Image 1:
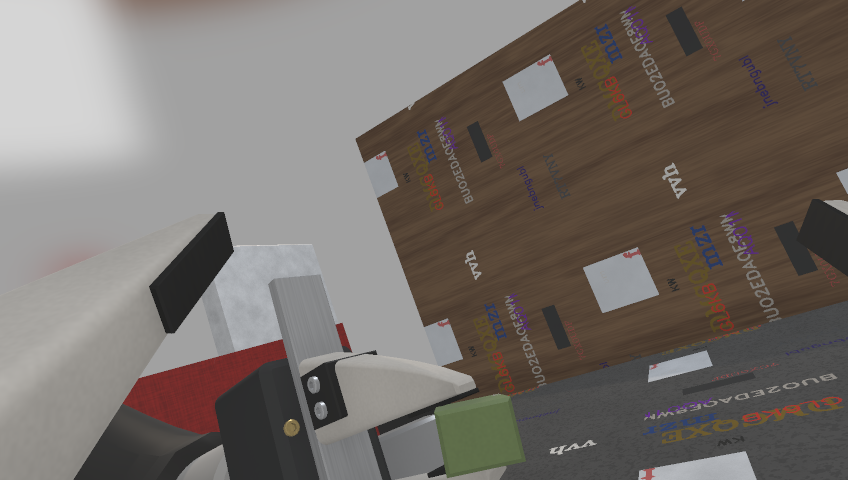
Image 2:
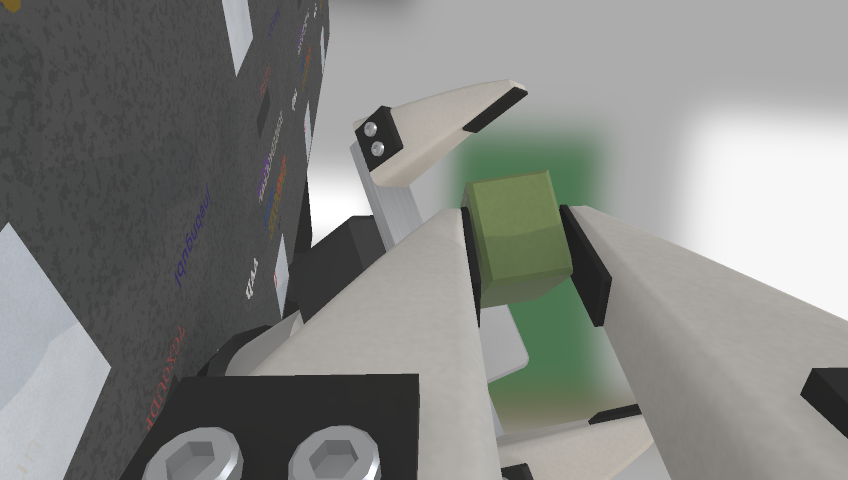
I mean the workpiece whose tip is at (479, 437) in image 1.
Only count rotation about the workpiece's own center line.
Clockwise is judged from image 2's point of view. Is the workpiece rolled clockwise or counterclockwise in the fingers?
counterclockwise
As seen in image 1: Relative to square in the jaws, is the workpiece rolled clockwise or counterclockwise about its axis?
clockwise
